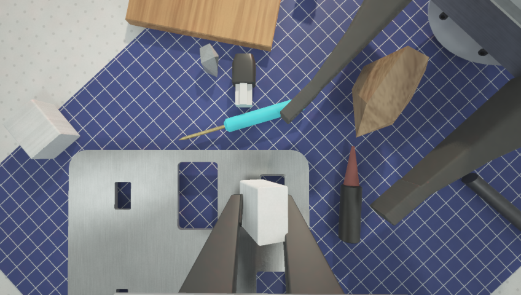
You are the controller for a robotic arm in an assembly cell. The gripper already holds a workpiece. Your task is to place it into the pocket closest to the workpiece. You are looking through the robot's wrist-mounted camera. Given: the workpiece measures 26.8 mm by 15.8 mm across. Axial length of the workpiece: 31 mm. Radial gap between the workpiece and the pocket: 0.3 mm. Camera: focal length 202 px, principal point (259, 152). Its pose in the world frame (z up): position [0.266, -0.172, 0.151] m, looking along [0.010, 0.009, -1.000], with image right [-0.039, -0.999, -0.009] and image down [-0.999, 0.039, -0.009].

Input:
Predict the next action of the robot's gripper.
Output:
Swing the workpiece's back end 21.6 degrees to the left, pivoting on its leading end. Move the workpiece 13.8 mm to the right and 0.6 mm toward the top of the picture. Then guide it straight in.
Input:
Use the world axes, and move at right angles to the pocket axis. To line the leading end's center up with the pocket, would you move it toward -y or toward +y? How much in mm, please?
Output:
13.8 mm -y
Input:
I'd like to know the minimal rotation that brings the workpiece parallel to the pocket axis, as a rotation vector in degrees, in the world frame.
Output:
[-22, 0, 0]
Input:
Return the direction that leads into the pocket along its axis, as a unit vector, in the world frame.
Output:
[0.00, 0.00, -1.00]
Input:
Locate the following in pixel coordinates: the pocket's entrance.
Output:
(273, 196)
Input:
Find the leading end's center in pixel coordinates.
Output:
(252, 201)
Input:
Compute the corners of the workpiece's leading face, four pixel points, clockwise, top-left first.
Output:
(239, 180), (263, 179), (263, 221), (239, 224)
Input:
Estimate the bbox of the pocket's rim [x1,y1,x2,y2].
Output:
[261, 176, 285, 216]
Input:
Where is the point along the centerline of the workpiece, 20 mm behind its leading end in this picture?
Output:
(264, 209)
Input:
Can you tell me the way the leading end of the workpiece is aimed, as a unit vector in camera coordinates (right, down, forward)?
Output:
[-0.36, 0.02, 0.93]
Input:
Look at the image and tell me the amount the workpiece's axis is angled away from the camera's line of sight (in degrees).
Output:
22.5
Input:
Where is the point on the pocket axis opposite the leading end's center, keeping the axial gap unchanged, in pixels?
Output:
(274, 200)
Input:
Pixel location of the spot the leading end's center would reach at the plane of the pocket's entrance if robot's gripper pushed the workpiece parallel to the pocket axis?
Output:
(252, 196)
